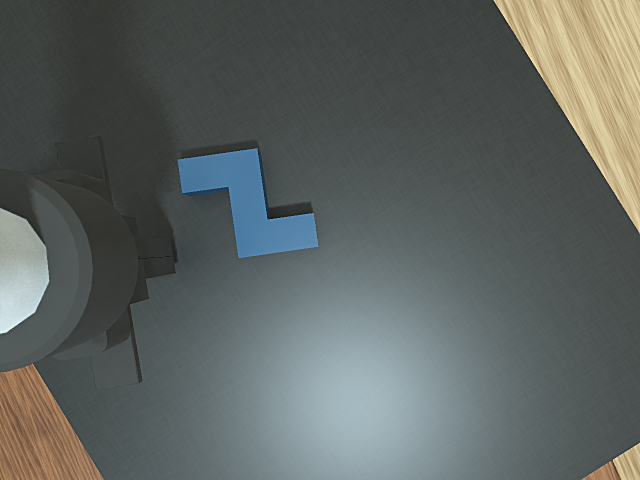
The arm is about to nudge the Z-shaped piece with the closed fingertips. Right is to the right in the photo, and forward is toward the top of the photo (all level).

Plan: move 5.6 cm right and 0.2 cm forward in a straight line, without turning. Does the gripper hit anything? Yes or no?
Yes
